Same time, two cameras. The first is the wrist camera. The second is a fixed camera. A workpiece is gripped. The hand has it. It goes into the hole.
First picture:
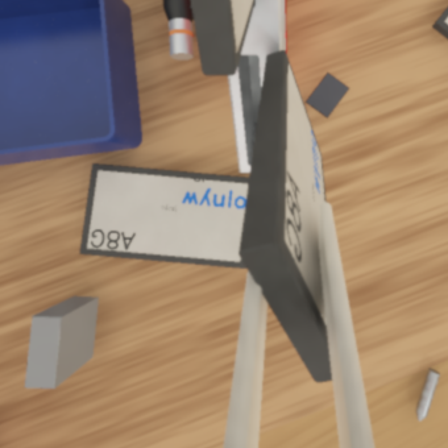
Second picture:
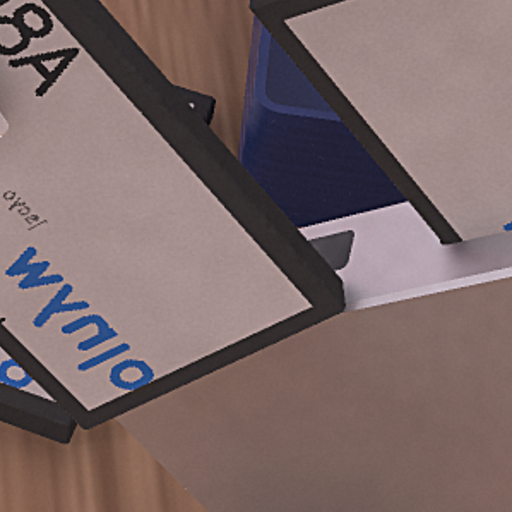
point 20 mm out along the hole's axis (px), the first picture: (249, 137)
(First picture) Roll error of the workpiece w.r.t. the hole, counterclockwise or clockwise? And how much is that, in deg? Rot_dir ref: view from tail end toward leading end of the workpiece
counterclockwise, 17°
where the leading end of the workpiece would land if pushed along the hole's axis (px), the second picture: (211, 358)
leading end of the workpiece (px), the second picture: (210, 357)
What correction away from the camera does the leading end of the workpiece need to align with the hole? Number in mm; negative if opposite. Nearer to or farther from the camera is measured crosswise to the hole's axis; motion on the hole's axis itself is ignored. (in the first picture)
5.1
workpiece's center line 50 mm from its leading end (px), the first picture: (297, 174)
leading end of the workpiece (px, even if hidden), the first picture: (296, 109)
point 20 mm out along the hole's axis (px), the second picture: (166, 218)
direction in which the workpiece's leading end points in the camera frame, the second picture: [0.63, 0.62, 0.47]
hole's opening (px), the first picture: (252, 115)
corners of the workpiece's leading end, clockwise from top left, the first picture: (266, 55), (284, 50), (320, 155), (305, 159)
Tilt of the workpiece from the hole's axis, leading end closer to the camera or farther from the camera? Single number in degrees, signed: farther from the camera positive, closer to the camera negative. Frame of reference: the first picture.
0
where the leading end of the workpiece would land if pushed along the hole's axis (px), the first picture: (296, 109)
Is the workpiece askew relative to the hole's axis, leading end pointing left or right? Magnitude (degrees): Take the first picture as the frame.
0°
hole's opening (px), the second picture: (221, 278)
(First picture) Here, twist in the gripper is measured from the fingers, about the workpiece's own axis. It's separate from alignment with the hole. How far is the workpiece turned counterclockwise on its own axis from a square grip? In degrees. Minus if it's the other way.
17
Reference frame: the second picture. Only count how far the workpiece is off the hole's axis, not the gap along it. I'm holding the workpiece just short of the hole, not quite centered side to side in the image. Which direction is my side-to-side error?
Leftward.
